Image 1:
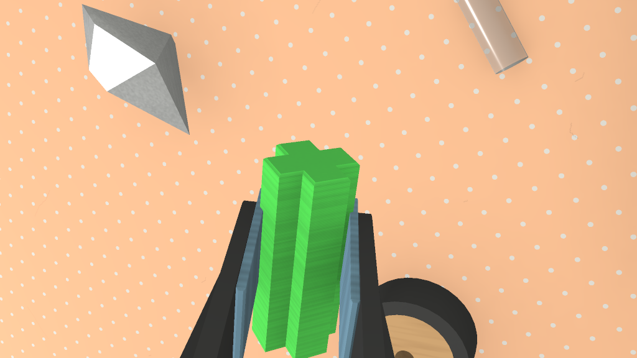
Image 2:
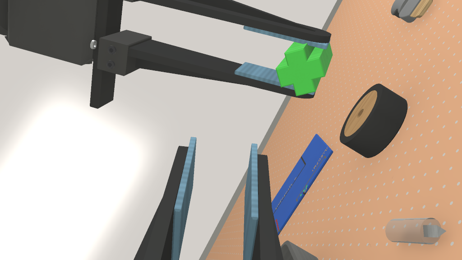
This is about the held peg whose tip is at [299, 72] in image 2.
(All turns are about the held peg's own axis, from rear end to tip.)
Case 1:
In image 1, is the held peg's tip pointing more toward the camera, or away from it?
toward
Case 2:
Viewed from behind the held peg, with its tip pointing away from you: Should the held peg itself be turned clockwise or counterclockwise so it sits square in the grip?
counterclockwise
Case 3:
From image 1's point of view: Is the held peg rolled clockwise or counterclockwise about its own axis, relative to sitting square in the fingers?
counterclockwise
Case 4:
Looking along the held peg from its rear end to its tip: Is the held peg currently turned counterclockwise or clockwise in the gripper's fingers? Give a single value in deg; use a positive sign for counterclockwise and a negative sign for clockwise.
-29.2
